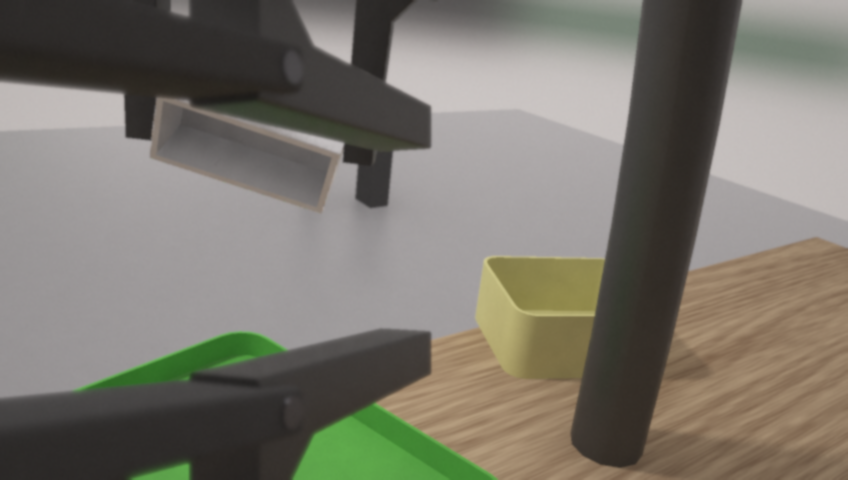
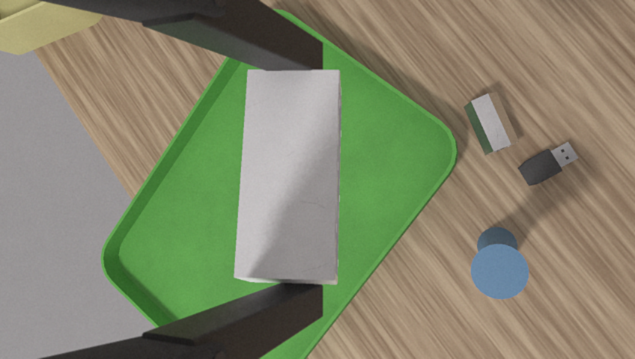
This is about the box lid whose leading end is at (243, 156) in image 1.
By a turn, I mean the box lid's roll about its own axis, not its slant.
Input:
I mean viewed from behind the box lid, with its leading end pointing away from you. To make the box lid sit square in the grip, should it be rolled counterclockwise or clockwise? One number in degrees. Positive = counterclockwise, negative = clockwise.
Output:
-13
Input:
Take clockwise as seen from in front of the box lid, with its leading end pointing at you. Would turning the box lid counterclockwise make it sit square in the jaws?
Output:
Yes
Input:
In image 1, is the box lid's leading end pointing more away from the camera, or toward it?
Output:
Toward
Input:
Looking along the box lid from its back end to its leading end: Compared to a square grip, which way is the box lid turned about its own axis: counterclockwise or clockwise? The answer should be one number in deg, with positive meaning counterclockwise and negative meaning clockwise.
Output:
13
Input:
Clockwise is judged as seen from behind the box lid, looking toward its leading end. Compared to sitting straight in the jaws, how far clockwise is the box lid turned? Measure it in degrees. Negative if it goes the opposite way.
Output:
-13
